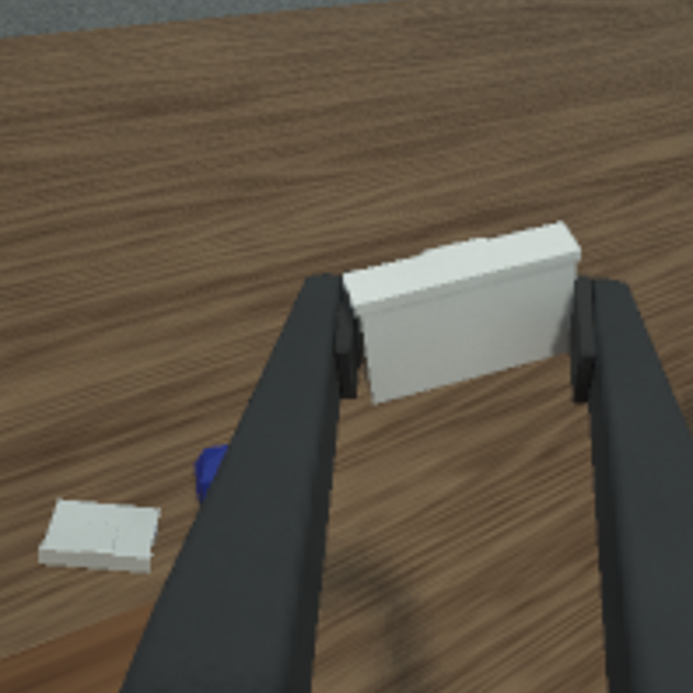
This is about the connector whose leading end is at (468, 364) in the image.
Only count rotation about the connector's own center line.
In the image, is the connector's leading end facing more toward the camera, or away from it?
Away
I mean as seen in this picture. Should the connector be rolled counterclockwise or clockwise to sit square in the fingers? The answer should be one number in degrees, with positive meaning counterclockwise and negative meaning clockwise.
-19
